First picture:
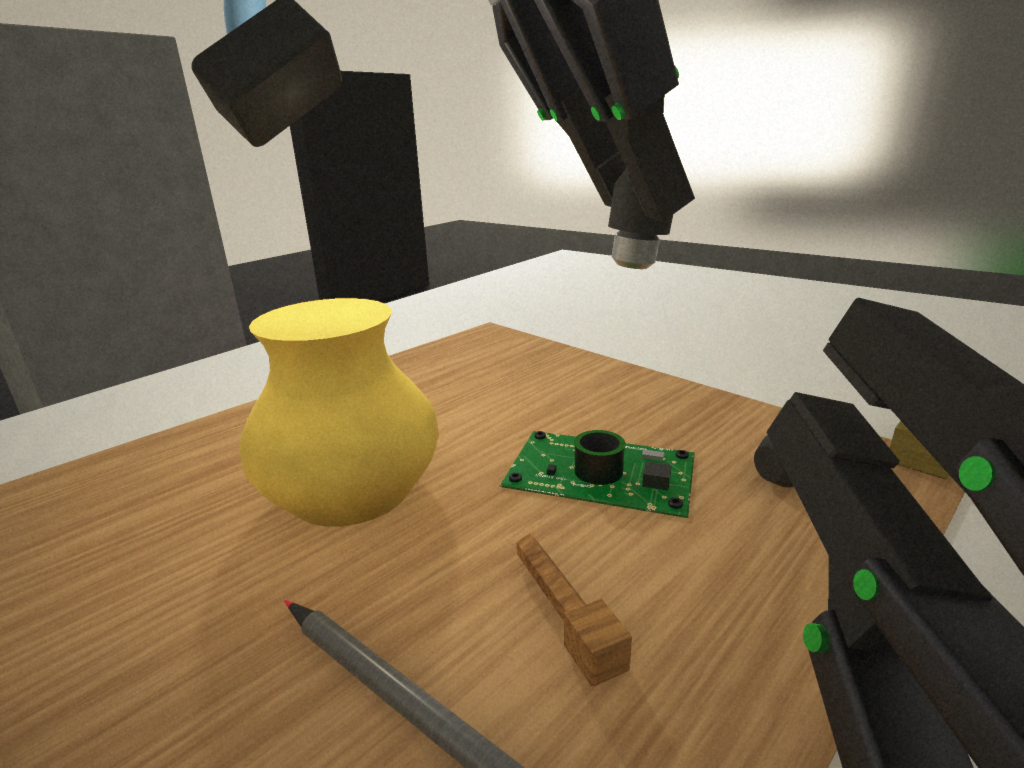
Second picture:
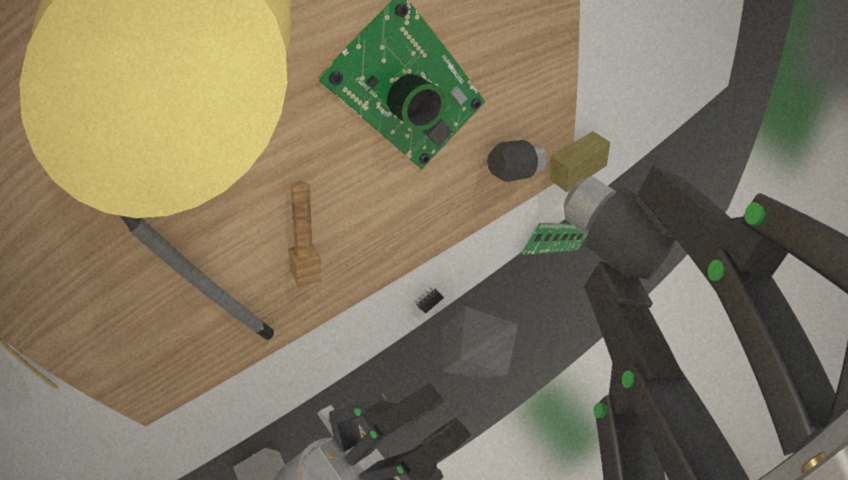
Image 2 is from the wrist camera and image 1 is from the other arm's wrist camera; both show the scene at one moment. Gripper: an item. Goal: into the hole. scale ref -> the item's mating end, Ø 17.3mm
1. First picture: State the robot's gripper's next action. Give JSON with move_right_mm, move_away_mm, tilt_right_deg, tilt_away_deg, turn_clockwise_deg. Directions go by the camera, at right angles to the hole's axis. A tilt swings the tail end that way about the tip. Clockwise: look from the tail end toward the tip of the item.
{"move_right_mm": -10.2, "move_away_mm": -7.4, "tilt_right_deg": -7, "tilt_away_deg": -3, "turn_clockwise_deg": 0}
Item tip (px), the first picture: (632, 265)
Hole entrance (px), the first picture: (599, 442)
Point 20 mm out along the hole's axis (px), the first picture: (601, 401)
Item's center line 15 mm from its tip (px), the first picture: (639, 227)
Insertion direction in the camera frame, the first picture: [0.03, 0.91, 0.41]
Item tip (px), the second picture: (574, 194)
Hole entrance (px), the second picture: (424, 107)
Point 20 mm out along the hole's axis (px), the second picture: (450, 126)
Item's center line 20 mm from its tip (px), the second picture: (621, 228)
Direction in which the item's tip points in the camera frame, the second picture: [-0.62, -0.58, 0.53]
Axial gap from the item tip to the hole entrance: 76.5 mm
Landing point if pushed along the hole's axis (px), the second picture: (448, 105)
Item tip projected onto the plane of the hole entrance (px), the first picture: (623, 435)
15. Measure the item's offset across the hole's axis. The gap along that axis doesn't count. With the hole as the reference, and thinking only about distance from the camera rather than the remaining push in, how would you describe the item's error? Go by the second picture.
Further from the camera than the target
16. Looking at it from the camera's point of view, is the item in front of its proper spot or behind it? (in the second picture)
behind
